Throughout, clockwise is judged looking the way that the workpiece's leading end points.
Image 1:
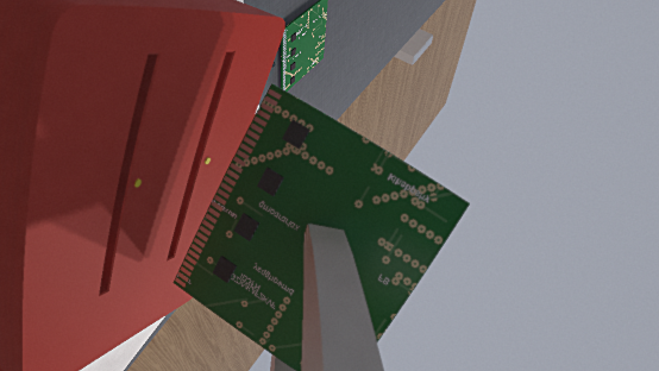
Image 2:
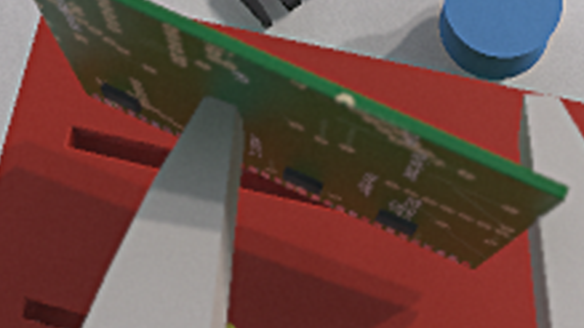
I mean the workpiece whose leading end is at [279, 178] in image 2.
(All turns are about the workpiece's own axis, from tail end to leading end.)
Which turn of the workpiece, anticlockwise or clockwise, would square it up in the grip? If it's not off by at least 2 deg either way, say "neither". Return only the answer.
Anticlockwise
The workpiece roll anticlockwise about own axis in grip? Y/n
No
